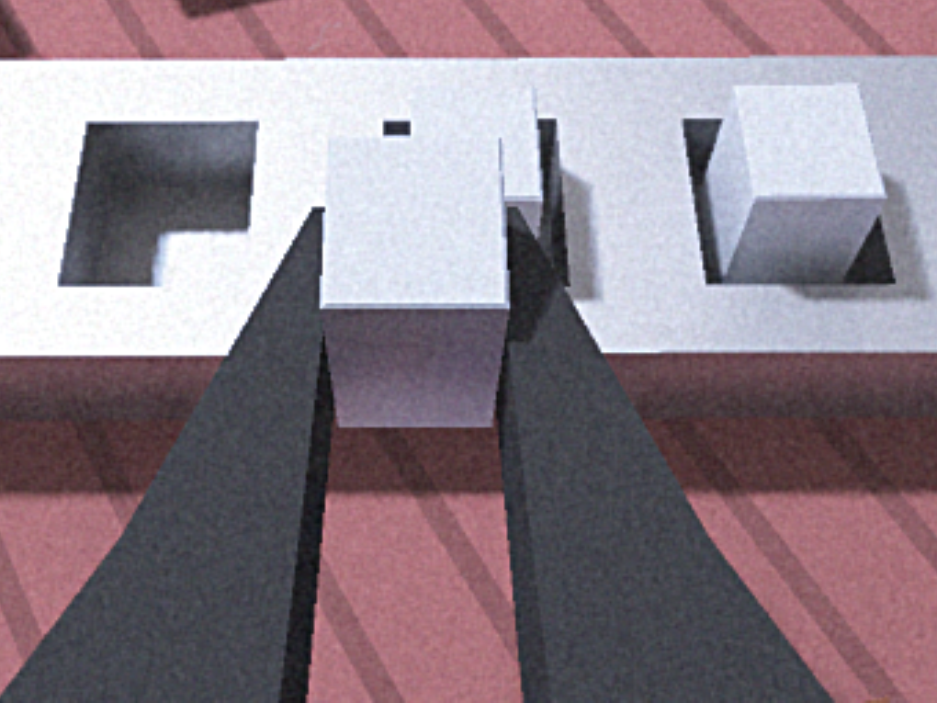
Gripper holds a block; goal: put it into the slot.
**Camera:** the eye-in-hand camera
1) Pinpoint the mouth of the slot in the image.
(161,200)
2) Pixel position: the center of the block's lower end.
(414,350)
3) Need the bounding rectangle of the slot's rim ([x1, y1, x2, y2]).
[55, 120, 259, 288]
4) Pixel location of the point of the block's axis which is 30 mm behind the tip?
(414,222)
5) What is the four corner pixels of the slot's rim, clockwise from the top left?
(85,121), (259,120), (244,287), (55,288)
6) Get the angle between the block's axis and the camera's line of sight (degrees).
18°
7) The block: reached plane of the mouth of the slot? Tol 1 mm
no
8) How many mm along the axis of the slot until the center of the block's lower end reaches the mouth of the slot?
17.9 mm
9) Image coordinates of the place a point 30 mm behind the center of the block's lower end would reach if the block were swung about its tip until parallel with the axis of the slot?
(410,205)
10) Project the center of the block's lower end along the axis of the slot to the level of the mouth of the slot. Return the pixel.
(416,415)
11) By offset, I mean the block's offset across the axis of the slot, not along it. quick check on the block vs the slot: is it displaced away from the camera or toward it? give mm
toward the camera, 31.7 mm
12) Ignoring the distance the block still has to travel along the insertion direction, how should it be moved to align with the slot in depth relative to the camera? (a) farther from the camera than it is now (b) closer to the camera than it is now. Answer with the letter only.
a
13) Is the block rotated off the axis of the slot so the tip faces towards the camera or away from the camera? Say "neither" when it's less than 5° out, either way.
neither
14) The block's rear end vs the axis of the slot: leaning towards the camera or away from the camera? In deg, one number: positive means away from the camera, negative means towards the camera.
-3
